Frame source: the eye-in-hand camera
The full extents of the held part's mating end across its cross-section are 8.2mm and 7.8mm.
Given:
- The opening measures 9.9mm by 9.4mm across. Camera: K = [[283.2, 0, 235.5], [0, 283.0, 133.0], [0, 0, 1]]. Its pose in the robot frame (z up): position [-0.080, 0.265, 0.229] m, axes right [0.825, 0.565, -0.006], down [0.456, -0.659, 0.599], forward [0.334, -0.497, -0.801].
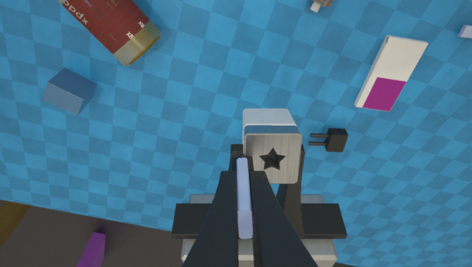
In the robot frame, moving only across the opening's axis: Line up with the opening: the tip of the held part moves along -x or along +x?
+x

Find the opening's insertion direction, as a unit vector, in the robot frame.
[0.12, -0.20, -0.97]
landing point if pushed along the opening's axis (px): [242, 159]
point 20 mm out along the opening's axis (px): [279, 188]
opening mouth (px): [272, 160]

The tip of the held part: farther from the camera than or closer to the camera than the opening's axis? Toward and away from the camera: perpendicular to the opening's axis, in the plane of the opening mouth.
closer

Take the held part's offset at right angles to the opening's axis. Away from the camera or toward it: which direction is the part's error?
Toward the camera.
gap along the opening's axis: 0.2 mm
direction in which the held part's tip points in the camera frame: [0.00, -0.40, 0.92]

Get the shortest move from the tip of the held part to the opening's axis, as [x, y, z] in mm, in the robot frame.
[10.1, 6.6, -0.1]
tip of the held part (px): [242, 159]

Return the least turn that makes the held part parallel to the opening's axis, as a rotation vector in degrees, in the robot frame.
[0, 0, 0]
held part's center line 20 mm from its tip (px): [243, 188]
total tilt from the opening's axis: 0 degrees
